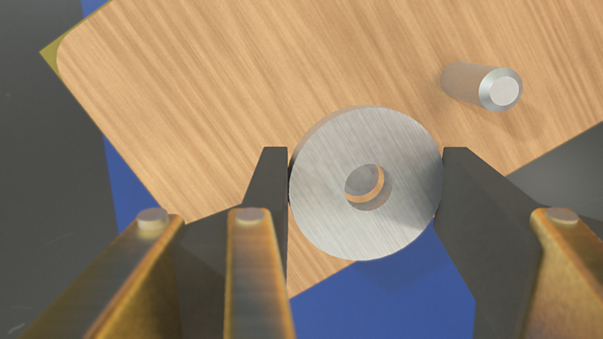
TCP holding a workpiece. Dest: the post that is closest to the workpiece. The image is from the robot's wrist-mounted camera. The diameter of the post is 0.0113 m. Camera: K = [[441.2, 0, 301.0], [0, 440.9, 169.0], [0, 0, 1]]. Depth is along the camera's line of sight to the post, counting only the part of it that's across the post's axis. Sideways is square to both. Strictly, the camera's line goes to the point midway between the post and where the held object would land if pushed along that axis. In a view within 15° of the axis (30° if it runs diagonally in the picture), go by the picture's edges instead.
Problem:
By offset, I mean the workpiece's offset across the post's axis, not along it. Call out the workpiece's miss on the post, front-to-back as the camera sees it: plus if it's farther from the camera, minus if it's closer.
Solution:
-0.8 mm
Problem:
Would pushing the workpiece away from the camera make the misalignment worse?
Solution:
No
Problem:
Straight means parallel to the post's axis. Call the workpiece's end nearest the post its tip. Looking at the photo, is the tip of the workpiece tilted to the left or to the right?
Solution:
To the left.
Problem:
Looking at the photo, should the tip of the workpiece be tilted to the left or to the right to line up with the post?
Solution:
To the right.
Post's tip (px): x=358, y=178
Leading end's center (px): x=361, y=180
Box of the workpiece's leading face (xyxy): [286, 104, 433, 250]
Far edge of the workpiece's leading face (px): x=388, y=241
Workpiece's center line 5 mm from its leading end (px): x=367, y=186
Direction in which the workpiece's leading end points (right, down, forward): [-0.16, -0.27, 0.95]
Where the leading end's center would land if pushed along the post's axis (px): x=358, y=175
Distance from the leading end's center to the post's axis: 0.9 mm
